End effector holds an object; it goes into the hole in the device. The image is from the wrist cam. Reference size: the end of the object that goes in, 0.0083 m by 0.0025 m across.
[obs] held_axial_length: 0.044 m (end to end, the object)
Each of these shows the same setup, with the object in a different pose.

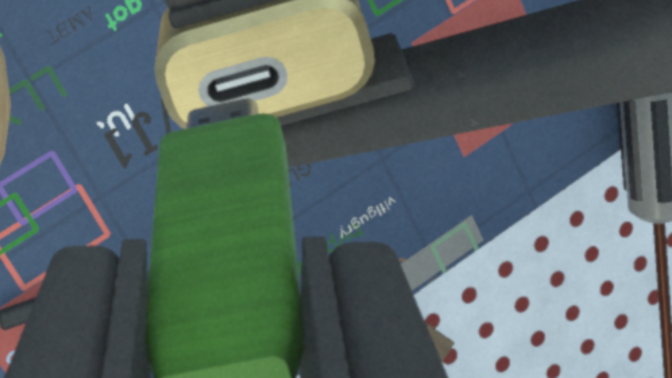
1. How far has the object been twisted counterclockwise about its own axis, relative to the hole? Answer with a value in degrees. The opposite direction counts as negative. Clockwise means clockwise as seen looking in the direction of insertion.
-3
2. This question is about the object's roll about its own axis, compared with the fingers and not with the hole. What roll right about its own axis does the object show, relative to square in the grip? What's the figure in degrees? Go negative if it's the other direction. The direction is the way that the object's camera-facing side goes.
-13
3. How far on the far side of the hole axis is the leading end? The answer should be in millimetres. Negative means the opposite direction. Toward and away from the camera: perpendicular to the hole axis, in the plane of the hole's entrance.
0
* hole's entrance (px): (242, 83)
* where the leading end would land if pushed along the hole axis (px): (222, 80)
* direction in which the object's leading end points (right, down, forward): [-0.02, -0.45, 0.90]

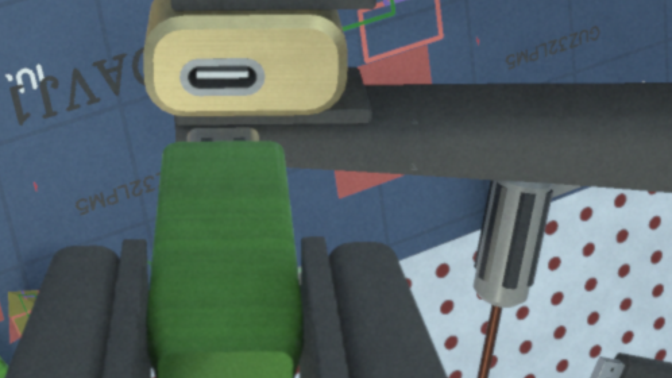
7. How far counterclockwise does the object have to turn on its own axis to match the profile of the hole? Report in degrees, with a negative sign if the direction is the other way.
0
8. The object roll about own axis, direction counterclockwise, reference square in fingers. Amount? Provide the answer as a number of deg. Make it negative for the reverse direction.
0
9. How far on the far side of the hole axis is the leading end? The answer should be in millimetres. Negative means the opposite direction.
0
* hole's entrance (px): (222, 77)
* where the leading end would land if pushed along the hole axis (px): (222, 77)
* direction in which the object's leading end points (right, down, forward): [-0.02, -0.35, 0.93]

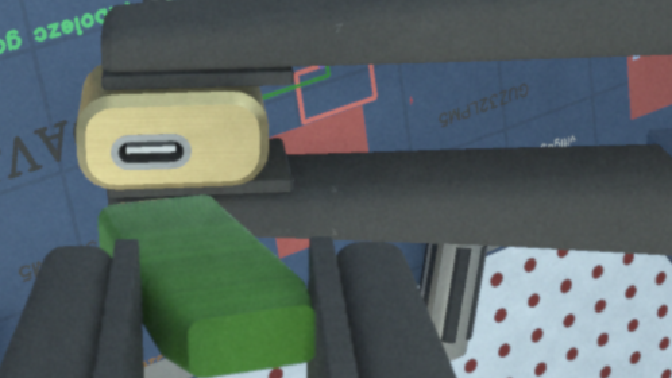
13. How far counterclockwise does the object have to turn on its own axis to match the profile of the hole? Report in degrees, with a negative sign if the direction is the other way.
0
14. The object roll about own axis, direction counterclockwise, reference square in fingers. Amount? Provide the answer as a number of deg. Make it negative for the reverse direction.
+2
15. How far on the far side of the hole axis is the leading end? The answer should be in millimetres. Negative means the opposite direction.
-3
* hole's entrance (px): (151, 152)
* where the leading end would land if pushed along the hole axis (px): (146, 128)
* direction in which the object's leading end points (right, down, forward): [-0.27, -0.09, 0.96]

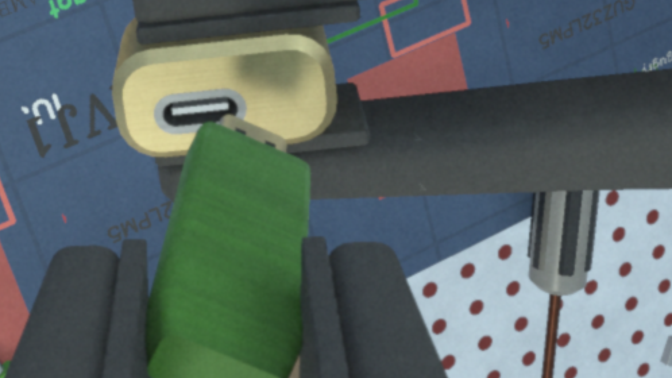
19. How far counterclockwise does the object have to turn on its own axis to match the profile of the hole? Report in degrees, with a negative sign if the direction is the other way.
+30
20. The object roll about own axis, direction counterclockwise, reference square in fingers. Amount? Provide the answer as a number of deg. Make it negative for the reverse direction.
-24
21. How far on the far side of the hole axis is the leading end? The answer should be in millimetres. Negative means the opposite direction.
+1
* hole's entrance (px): (200, 111)
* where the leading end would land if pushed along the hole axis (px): (251, 116)
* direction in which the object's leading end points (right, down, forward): [0.08, -0.37, 0.93]

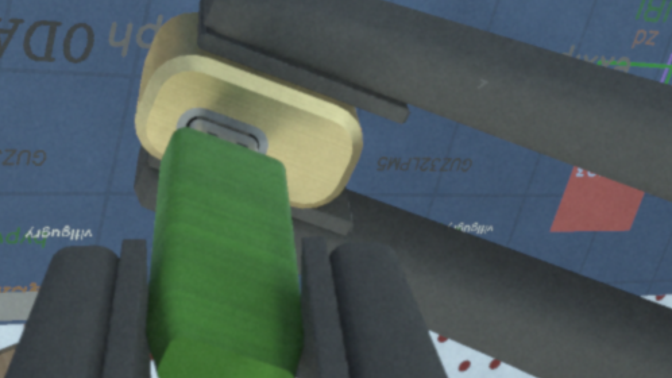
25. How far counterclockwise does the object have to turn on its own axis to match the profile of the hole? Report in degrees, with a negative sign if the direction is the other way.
0
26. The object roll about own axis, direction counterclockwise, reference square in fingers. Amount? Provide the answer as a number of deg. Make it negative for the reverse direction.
-22
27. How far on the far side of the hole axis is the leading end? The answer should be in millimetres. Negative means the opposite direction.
0
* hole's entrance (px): (222, 136)
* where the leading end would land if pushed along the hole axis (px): (223, 135)
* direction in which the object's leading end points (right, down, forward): [-0.02, -0.35, 0.93]

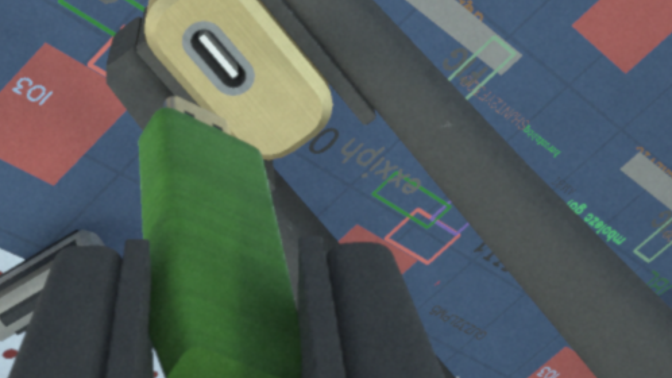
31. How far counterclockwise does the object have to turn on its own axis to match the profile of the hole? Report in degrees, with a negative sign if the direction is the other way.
-21
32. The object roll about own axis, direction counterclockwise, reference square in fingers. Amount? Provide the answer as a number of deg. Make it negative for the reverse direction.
-31
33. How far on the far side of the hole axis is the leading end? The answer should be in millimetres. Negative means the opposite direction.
+3
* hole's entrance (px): (218, 58)
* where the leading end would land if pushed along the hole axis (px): (197, 78)
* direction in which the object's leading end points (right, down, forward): [-0.10, -0.43, 0.90]

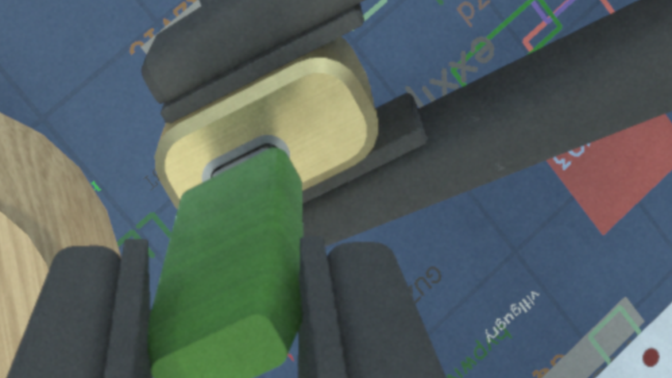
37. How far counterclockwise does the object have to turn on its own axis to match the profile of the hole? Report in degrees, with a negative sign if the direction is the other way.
0
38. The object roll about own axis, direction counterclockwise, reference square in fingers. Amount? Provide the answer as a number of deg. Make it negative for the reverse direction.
+28
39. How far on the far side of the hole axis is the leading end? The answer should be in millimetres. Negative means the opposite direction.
0
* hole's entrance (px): (245, 167)
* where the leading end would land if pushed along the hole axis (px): (244, 166)
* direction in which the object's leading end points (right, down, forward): [0.05, -0.24, 0.97]

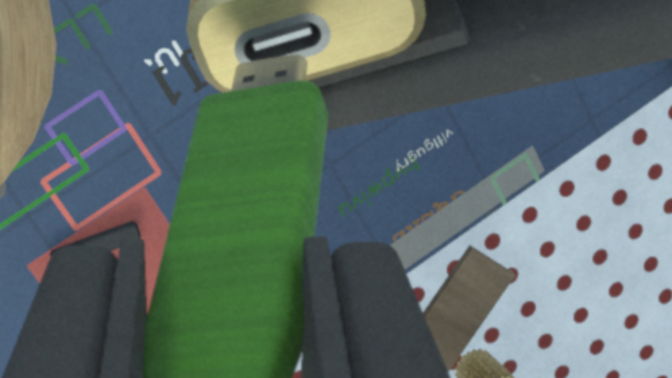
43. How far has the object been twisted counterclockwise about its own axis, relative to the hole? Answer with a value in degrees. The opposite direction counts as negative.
-2
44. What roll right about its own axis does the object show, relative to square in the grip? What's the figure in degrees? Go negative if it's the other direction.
-18
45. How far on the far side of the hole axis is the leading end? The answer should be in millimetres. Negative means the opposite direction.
+2
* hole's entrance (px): (282, 42)
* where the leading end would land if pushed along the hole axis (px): (271, 55)
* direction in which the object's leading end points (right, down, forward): [0.14, -0.61, 0.78]
